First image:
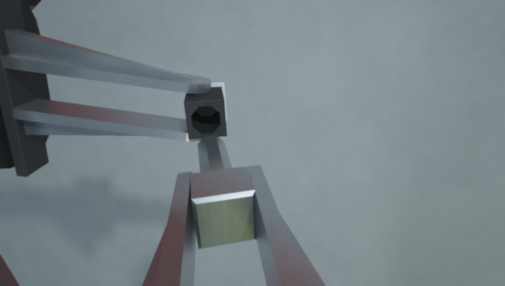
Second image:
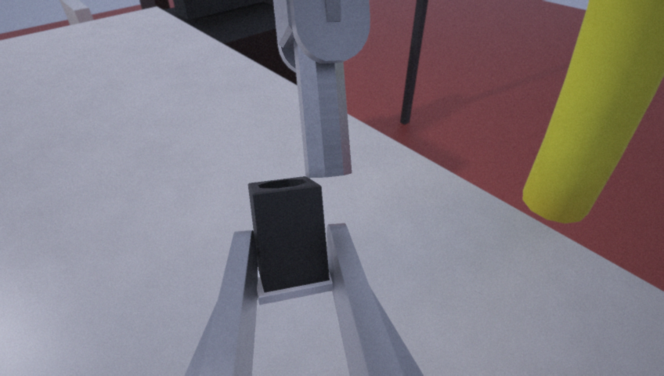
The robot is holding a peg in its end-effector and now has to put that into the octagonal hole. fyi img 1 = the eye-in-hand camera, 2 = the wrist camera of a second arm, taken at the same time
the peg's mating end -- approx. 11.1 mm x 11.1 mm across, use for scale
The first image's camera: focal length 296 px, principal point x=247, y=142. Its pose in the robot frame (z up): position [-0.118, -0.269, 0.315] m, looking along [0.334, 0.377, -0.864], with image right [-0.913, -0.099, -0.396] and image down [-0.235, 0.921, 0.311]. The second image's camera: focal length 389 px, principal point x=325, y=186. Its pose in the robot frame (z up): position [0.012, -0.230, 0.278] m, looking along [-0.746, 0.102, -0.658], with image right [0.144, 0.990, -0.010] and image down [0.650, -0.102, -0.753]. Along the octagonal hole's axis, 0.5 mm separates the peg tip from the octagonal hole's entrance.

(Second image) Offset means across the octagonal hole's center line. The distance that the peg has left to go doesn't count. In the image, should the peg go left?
Yes
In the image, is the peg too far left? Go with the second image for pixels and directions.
No
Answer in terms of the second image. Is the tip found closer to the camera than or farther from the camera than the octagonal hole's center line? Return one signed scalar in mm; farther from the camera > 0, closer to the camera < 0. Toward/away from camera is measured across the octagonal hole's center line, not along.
3
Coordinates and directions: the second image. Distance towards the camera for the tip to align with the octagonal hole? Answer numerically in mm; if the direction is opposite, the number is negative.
3
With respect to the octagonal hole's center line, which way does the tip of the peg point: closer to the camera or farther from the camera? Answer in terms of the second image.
Closer
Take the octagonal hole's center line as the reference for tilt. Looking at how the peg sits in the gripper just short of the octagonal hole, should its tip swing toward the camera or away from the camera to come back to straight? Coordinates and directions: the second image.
Its tip should swing 4° away from the camera.
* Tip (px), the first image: x=211, y=147
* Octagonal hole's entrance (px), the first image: x=206, y=120
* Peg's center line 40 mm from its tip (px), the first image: x=222, y=203
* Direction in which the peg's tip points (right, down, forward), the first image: [-0.19, -0.39, 0.90]
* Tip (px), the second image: x=328, y=175
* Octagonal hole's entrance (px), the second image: x=282, y=183
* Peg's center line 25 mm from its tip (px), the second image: x=320, y=75
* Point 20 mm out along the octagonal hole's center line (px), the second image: x=273, y=100
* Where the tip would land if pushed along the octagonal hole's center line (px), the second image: x=328, y=177
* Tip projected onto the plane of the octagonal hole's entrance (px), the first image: x=211, y=147
